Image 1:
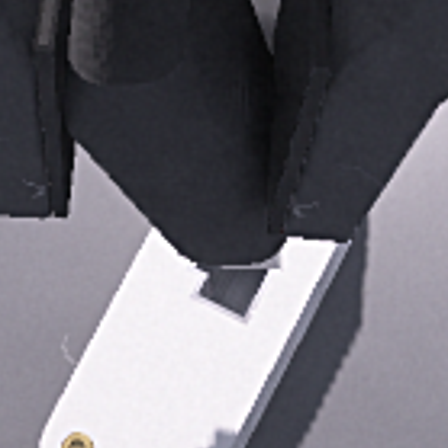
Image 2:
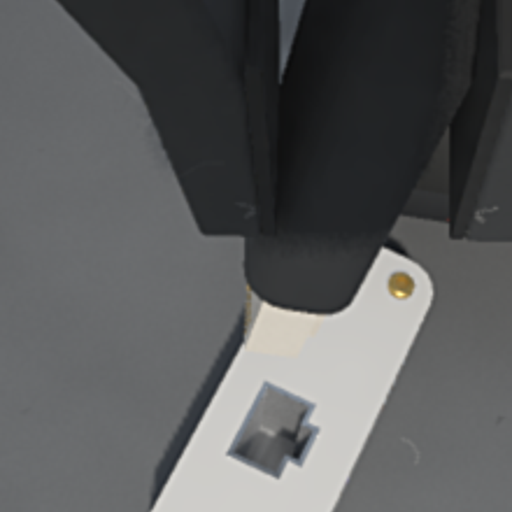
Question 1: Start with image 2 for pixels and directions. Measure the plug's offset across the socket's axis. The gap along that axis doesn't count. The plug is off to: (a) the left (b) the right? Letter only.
a
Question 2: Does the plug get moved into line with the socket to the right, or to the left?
right
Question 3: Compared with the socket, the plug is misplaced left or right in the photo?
Left
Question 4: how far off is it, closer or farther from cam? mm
farther, 2.0 mm
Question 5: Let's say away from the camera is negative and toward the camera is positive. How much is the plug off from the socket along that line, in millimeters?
-2.0 mm
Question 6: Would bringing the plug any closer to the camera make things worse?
No
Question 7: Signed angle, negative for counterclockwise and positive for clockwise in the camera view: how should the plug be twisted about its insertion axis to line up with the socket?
23°
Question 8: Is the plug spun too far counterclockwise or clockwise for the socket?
Counterclockwise
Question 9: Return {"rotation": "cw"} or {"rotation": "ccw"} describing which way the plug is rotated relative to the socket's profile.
{"rotation": "ccw"}
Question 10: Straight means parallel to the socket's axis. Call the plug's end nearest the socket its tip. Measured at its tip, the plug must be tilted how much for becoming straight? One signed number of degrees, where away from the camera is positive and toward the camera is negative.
+3°
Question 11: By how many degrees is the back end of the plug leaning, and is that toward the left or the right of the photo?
8°, toward the right.
